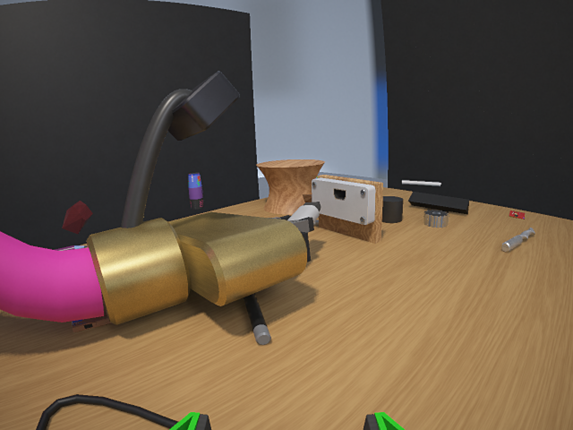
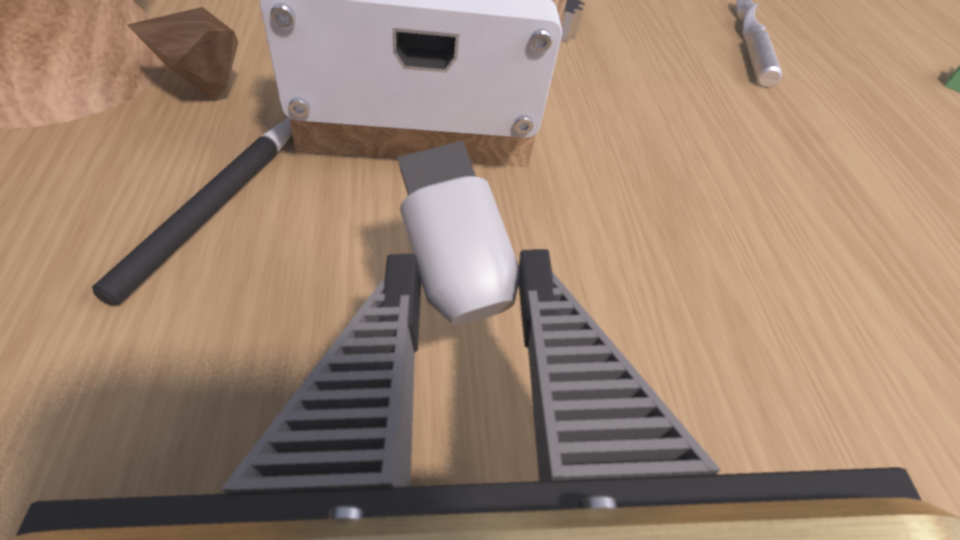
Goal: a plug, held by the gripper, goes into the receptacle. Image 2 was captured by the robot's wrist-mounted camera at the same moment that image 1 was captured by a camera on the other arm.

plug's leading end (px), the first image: (313, 206)
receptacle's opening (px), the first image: (339, 194)
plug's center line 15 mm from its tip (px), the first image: (306, 214)
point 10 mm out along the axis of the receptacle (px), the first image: (333, 196)
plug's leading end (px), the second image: (431, 159)
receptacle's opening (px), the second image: (425, 51)
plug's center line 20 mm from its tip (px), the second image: (456, 234)
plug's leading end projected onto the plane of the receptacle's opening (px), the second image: (435, 67)
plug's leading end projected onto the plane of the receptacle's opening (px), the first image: (341, 199)

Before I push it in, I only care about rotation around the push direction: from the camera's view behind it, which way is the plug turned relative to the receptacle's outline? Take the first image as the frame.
Counterclockwise

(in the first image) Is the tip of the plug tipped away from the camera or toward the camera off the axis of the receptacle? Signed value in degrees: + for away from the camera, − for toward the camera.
12.9

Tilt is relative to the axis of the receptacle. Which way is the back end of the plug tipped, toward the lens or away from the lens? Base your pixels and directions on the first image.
Toward the lens

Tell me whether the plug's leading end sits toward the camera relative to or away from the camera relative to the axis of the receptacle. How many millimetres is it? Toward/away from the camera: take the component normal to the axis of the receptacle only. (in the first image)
1 mm toward

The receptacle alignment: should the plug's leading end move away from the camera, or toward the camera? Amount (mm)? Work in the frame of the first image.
1 mm away

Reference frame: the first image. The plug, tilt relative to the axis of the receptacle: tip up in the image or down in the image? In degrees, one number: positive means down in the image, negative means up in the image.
-21.5

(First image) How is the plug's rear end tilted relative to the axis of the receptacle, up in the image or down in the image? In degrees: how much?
21.5° down
